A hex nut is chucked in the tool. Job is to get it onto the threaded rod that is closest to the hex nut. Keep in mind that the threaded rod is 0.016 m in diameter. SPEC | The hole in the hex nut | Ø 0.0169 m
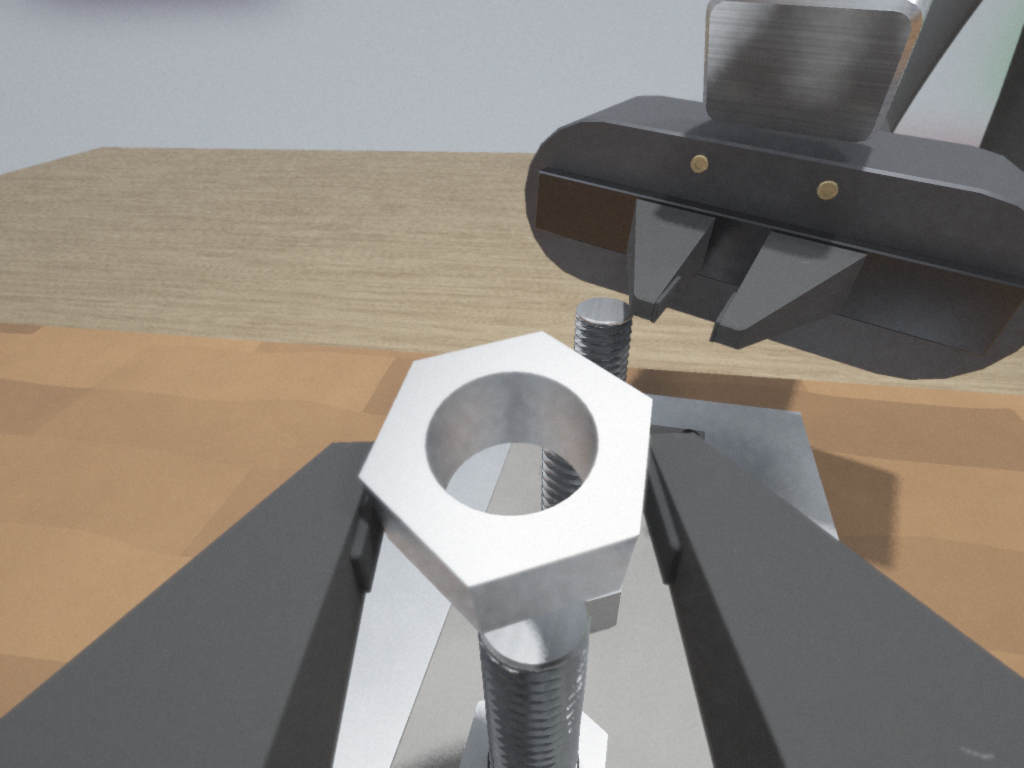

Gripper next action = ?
Tilt the hex nut's tail end 15.4° away from the camera, pivoting on its lower end. Move the hex nut 2.0 mm right and 0.6 mm towards the camera. Then guide it straight on.
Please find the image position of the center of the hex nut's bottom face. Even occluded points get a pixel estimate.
[515, 503]
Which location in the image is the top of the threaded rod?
[533, 611]
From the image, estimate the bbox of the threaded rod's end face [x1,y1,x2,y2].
[480, 566, 586, 663]
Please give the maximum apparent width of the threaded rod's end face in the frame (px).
107 px
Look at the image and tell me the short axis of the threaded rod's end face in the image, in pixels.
97 px
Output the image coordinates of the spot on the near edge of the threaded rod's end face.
[534, 663]
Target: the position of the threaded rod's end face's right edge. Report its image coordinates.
[586, 611]
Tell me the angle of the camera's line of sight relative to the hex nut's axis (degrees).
27.9°
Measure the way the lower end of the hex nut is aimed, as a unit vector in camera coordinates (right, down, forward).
[0.03, 0.64, 0.76]
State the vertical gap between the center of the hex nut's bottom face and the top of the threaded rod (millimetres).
20.3 mm
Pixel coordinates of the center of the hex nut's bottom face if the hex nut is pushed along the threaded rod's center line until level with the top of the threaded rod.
[518, 607]
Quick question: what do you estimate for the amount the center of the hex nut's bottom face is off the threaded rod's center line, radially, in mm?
2.1 mm
